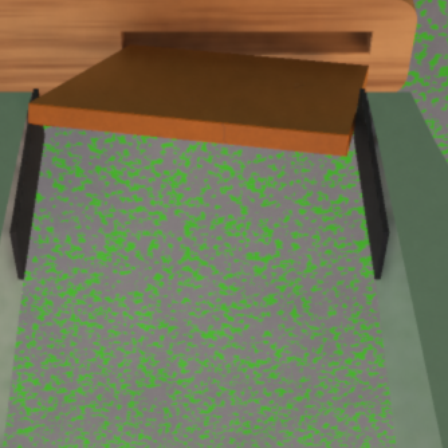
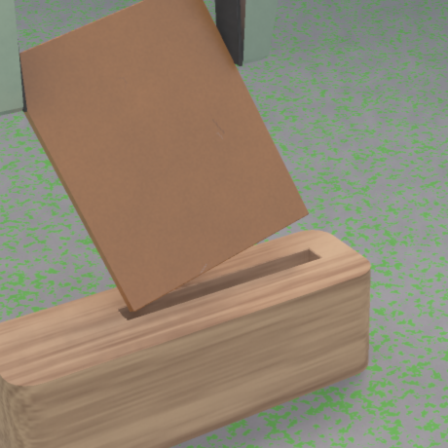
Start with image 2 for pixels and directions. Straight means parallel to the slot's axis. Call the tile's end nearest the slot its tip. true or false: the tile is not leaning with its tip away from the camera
true
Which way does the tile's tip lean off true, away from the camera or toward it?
Toward
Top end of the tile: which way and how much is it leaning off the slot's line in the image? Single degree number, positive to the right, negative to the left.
-24°
